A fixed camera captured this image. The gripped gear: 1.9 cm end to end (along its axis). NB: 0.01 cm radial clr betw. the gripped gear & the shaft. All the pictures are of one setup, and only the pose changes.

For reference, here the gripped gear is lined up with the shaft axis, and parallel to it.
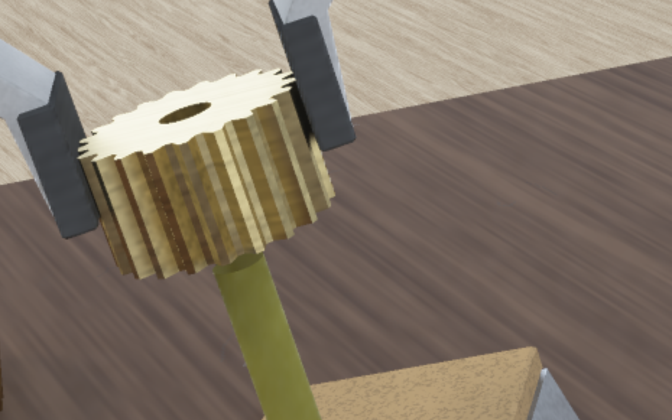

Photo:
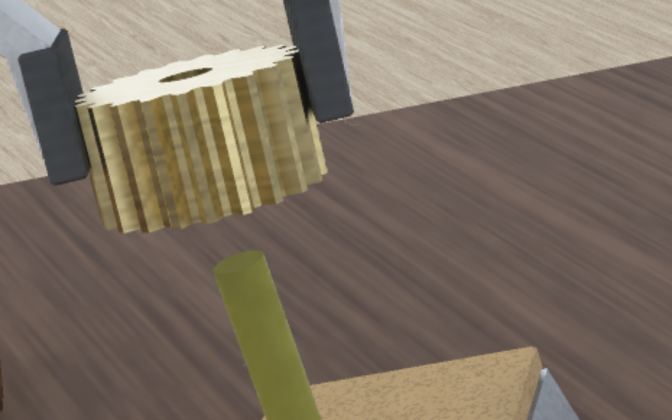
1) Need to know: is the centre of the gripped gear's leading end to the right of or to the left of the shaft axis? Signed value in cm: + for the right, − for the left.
0.00

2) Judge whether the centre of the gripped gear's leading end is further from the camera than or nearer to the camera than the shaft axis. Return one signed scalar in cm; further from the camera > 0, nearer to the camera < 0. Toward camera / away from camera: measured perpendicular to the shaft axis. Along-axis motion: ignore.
-0.01

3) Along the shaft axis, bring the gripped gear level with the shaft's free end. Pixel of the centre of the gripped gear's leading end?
(238,262)

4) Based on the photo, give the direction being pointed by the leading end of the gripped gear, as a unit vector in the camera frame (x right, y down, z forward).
[0.22, 0.96, 0.18]

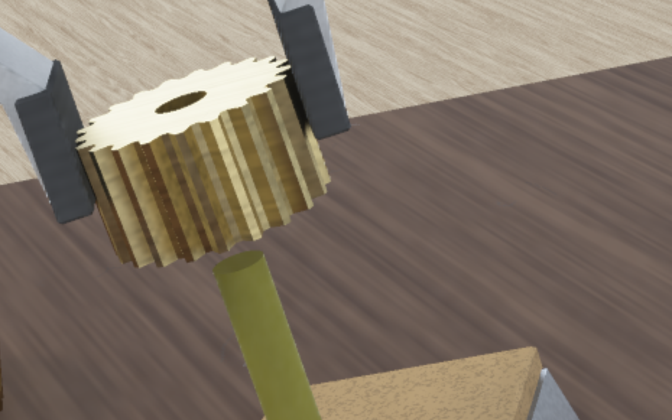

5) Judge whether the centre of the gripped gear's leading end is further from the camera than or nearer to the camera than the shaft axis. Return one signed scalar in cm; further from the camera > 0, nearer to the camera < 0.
0.32

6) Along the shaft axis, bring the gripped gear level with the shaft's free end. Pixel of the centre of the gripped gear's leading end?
(237,255)

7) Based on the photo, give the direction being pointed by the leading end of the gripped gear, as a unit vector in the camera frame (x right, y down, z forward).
[0.32, 0.91, 0.26]

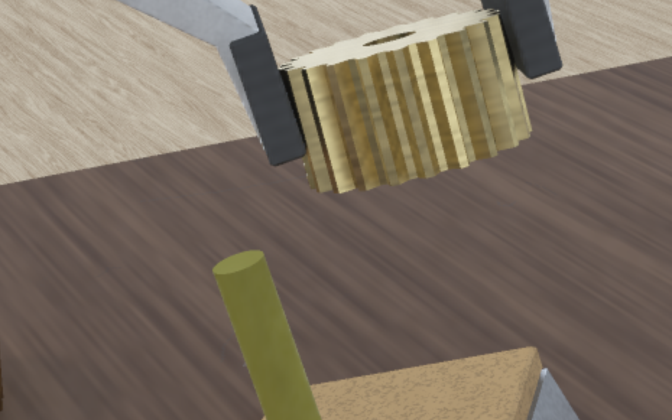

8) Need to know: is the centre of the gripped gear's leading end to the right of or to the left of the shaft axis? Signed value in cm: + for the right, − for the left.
3.13

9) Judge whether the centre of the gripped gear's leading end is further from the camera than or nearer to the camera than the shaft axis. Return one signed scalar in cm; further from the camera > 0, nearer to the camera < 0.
0.13

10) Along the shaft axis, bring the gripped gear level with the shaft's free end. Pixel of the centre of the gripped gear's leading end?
(431,193)

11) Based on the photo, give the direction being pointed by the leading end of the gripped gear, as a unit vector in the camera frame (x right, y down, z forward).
[0.26, 0.96, 0.13]

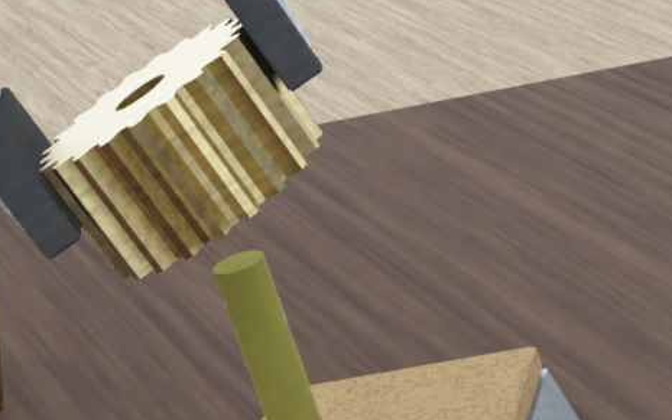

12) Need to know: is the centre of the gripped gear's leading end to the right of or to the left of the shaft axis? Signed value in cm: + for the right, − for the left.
0.05

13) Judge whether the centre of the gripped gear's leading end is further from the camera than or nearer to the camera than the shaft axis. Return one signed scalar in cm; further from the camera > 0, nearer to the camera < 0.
-1.84

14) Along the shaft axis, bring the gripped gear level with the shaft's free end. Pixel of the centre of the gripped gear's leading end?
(254,298)

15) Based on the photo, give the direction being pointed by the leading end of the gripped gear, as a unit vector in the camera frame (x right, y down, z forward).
[0.56, 0.79, 0.24]

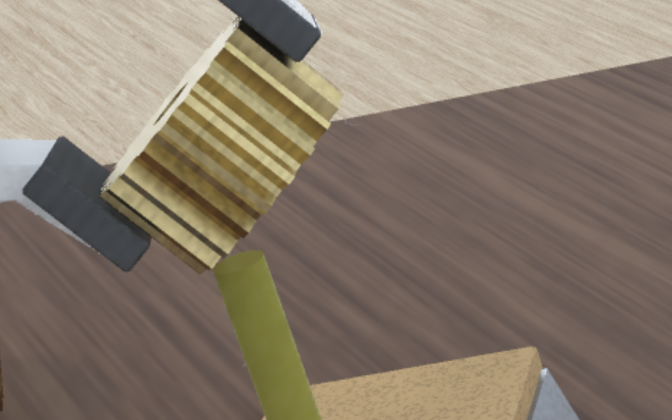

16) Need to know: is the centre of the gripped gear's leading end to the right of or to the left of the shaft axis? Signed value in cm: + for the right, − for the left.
0.85

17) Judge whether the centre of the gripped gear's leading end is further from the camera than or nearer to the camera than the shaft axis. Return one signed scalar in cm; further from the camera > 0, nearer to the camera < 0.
-0.18

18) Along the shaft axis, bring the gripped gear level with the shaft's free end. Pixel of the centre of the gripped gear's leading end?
(292,246)

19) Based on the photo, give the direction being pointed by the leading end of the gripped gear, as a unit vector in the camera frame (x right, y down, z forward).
[0.78, 0.62, 0.13]

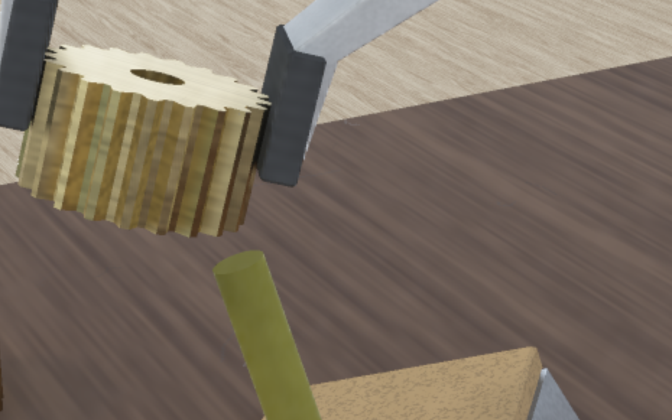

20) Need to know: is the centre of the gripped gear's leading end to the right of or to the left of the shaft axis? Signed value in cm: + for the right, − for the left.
-1.19

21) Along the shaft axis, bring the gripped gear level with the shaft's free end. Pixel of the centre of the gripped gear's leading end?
(163,287)

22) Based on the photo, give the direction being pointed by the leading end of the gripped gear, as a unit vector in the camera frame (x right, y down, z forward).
[-0.23, 0.95, 0.19]

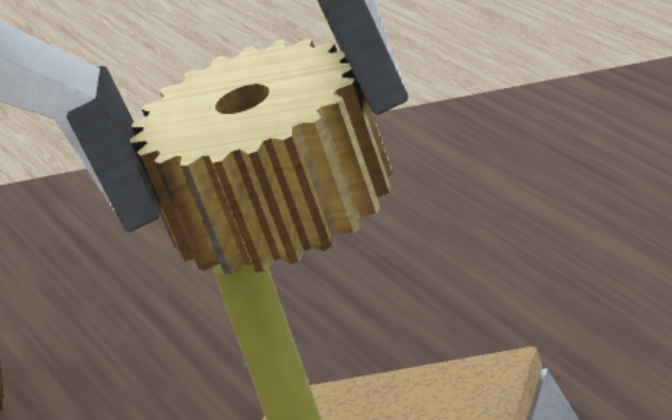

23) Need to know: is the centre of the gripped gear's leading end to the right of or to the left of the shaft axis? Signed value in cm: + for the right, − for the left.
0.91

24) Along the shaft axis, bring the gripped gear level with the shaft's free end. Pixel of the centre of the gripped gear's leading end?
(295,244)

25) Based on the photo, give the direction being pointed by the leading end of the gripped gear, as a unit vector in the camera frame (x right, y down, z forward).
[0.30, 0.84, 0.45]
